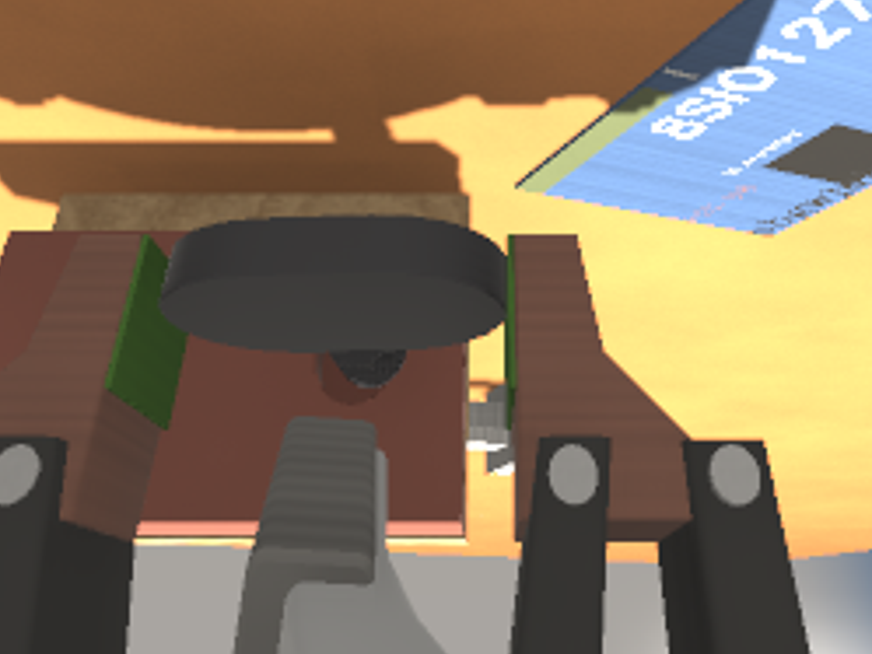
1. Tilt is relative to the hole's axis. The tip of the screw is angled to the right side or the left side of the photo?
It is angled to the right side.
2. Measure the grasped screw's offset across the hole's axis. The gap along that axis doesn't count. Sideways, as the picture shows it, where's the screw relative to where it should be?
Too far right
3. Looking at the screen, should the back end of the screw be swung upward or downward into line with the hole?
downward
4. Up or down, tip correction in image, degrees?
Up 2°
